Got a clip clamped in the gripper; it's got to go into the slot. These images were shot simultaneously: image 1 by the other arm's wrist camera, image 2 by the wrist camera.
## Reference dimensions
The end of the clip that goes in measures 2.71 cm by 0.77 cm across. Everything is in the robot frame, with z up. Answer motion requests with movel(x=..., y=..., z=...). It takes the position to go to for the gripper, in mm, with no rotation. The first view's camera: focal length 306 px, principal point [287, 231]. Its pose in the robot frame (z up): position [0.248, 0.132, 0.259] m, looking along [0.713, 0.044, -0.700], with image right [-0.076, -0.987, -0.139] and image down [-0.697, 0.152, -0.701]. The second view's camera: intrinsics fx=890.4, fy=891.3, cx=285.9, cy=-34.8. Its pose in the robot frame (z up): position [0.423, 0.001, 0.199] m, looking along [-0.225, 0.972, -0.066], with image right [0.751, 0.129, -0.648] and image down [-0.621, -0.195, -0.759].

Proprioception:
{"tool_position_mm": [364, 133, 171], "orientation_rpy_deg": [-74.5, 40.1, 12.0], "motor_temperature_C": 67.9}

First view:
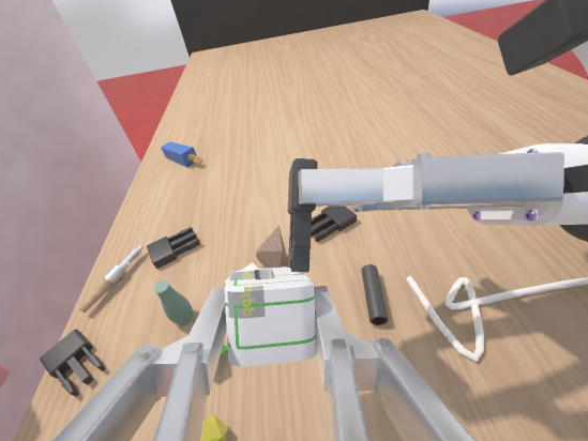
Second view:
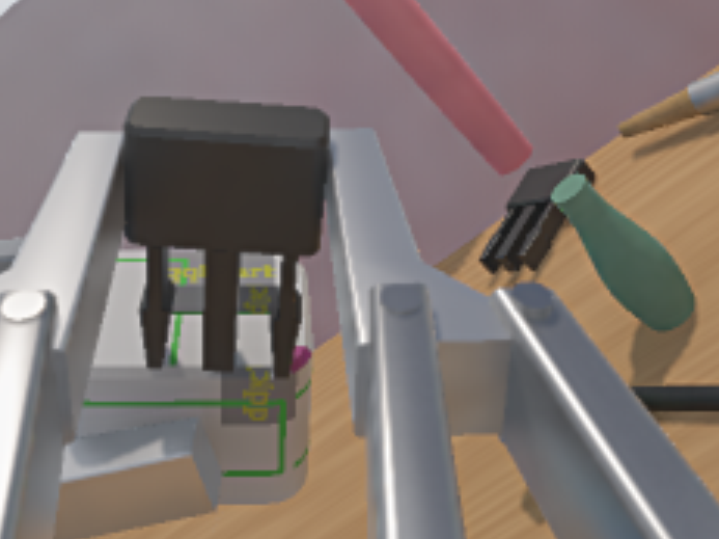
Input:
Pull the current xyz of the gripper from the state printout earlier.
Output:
[364, 133, 171]
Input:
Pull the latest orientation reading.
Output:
[-74.5, 40.1, 12.0]
